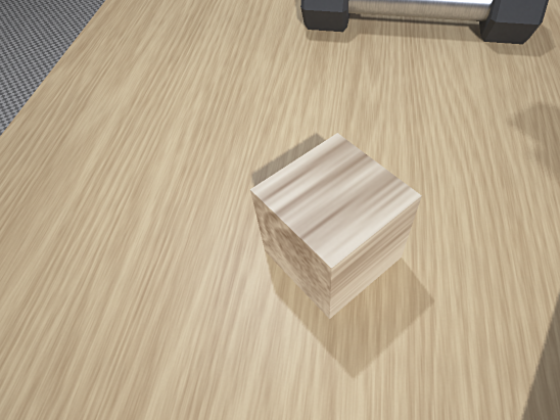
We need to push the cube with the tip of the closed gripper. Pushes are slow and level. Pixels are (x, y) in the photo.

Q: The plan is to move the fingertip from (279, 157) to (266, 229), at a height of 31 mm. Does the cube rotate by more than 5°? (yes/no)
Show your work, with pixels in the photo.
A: In the photo, it goes mostly down.
The center of mass is at (333, 226). Projected to the push's height, it's at (333, 218).
The push's line passes left of the center of mass.
Pushing down, left of the center of mass, turns it counterclockwise.
Answer: yes
